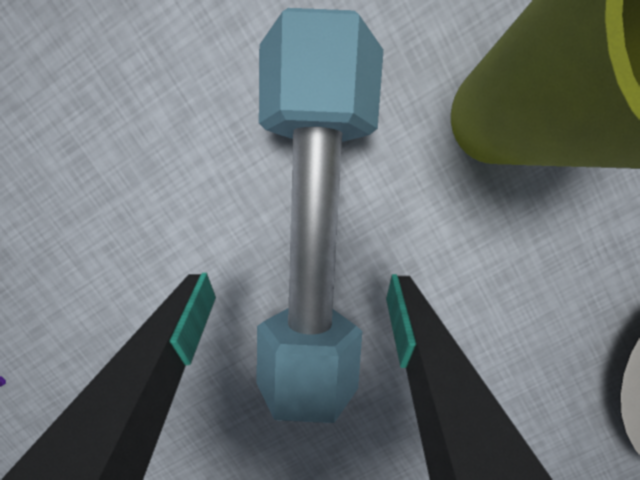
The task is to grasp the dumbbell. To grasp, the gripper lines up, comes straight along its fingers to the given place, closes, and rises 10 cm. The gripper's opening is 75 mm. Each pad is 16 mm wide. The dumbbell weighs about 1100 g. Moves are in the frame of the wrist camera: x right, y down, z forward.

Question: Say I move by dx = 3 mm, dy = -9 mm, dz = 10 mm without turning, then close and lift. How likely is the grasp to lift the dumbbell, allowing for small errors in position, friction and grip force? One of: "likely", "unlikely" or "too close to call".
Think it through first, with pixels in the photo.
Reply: Open fingertips: (227, 261) and (389, 262)
Their height above the table: 44 mm
Way in: clear.
Between the pads: nothing. They close 3 mm short of it.
Answer: unlikely
